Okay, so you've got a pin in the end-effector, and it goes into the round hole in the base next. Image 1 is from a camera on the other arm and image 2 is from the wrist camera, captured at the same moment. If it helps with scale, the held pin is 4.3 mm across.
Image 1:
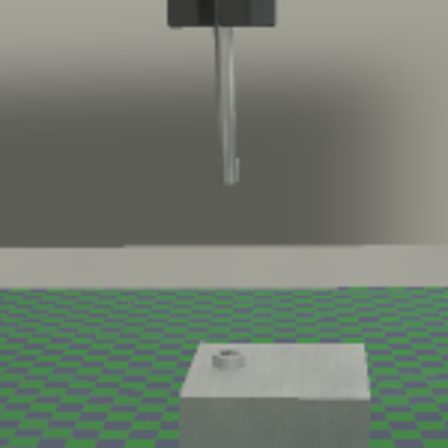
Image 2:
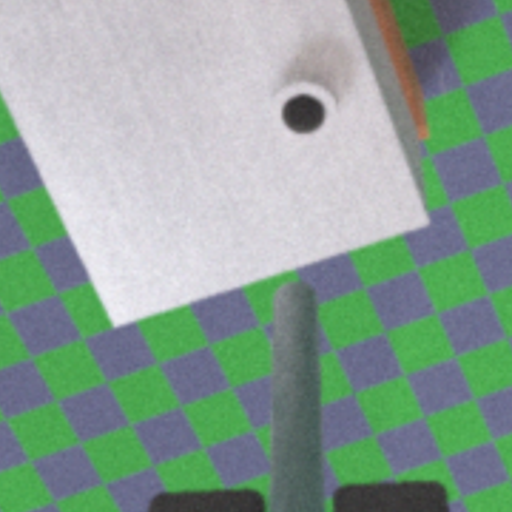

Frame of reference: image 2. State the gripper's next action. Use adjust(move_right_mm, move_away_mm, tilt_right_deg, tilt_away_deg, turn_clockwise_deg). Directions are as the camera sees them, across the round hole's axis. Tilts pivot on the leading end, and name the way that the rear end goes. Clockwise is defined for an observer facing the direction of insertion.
adjust(0.1, -0.4, -1, -1, 0)

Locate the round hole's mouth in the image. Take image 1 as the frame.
(229, 352)

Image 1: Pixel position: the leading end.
(228, 182)

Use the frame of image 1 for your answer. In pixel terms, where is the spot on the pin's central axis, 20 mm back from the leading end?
(225, 98)

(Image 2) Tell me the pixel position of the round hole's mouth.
(303, 114)

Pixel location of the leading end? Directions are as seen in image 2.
(295, 300)

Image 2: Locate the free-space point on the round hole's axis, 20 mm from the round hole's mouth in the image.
(300, 191)

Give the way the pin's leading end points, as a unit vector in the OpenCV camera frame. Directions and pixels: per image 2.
[-0.10, -0.37, 0.92]

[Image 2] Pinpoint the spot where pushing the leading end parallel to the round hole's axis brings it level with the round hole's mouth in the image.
(302, 117)

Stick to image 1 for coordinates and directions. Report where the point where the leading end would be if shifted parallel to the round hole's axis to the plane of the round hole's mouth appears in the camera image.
(230, 352)
